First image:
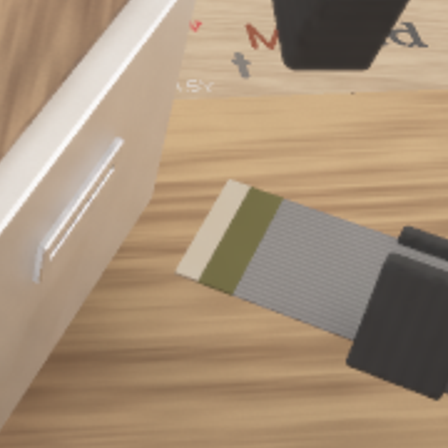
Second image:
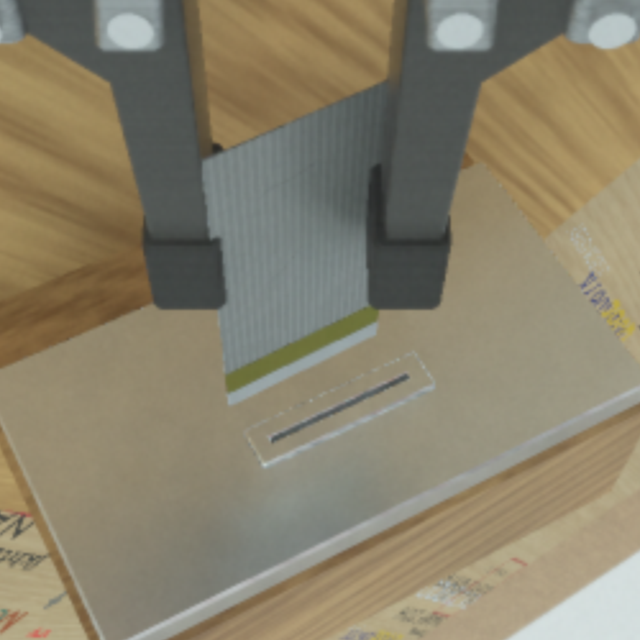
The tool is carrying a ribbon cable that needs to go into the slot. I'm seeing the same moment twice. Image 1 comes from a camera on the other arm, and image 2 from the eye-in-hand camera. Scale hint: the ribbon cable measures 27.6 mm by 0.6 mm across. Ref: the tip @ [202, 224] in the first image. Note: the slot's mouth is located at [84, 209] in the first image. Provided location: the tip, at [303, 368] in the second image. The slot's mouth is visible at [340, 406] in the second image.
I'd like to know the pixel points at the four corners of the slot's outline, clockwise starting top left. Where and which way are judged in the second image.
[270, 436], [406, 372], [409, 377], [273, 441]
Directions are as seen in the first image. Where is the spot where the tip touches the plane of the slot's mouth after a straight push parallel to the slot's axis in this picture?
[100, 187]
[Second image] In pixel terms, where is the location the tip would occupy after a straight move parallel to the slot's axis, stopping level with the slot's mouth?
[303, 422]
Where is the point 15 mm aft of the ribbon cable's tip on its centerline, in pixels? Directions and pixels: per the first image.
[288, 255]
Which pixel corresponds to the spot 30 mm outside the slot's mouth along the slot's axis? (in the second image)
[346, 315]
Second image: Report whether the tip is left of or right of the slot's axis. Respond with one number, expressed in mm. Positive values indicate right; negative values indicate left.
-6.6
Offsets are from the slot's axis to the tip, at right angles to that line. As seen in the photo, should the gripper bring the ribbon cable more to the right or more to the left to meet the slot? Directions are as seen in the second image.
It should bring it more to the right.
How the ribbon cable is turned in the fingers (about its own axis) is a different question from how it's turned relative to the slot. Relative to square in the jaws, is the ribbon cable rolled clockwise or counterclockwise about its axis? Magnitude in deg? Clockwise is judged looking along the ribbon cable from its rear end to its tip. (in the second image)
30° counterclockwise
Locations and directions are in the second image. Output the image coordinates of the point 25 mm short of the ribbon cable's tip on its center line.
[303, 281]
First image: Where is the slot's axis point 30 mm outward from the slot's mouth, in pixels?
[252, 271]
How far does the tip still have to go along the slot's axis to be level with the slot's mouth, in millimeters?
18.9 mm
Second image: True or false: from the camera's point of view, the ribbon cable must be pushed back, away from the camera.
True
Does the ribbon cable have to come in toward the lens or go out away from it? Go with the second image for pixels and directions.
out
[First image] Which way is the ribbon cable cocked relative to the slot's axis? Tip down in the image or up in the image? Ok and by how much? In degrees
0°
